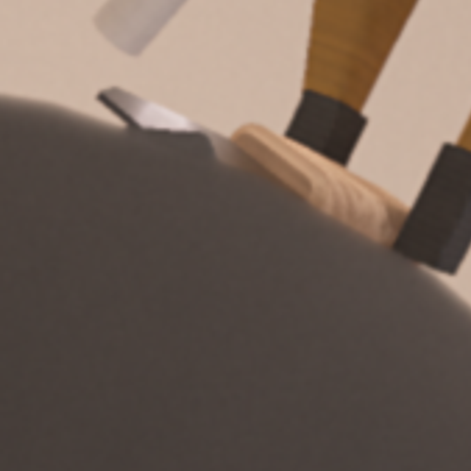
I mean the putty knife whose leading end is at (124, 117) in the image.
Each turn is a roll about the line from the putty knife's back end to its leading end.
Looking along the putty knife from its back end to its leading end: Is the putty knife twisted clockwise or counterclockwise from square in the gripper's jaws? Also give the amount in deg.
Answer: counterclockwise, 13°
